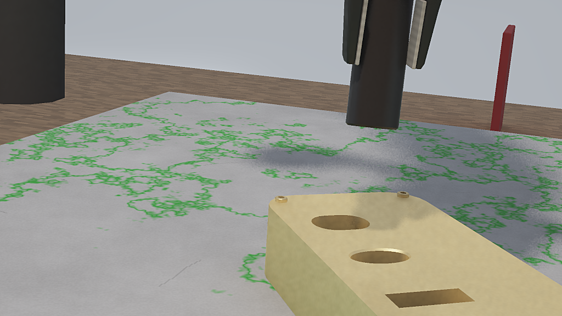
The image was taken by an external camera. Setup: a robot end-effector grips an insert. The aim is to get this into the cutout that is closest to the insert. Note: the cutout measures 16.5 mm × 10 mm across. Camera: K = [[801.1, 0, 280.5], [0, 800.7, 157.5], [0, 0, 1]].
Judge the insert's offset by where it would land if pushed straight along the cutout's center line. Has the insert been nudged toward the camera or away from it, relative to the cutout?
Away from it

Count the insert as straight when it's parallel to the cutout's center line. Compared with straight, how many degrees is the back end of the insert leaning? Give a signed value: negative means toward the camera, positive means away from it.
+9.7°

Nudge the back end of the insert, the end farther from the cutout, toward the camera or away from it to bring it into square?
Toward the camera

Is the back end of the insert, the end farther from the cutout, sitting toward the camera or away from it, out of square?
Away from it

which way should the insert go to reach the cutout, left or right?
right

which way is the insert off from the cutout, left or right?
left

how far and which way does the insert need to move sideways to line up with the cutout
5 mm right
